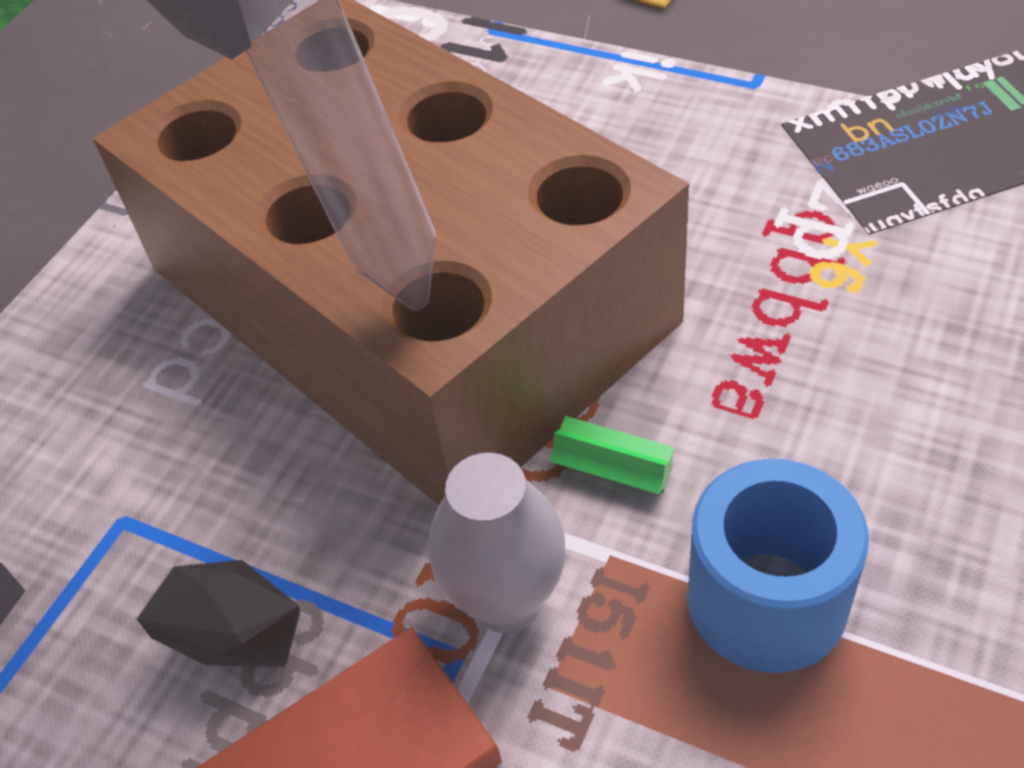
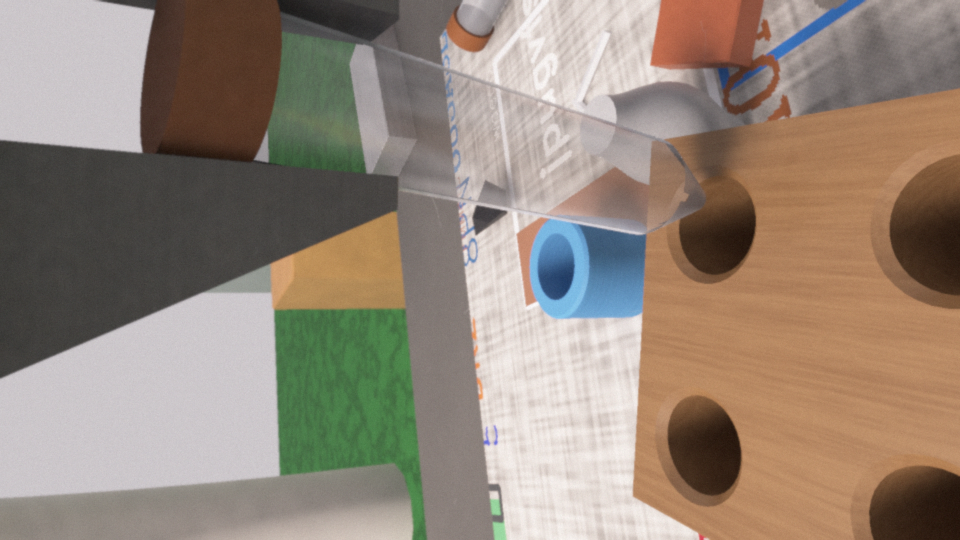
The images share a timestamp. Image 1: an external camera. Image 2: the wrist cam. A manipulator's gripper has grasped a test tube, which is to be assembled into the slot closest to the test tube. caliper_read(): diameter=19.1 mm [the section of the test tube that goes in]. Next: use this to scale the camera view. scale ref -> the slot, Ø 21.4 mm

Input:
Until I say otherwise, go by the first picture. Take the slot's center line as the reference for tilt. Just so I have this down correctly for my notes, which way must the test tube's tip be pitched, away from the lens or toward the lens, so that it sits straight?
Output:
Away

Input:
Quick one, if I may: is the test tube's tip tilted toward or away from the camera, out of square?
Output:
Toward

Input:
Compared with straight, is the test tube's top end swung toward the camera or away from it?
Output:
The top end is swung away from the camera.

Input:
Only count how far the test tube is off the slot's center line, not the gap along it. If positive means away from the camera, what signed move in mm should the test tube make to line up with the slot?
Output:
+3.1 mm

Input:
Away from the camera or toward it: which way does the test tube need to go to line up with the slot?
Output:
away

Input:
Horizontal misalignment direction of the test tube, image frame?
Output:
left

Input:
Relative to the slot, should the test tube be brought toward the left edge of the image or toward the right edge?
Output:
It should be brought toward the right edge.

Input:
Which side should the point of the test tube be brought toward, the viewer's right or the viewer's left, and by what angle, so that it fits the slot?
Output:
The viewer's left, 9°

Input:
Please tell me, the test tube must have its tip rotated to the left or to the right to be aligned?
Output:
To the left.
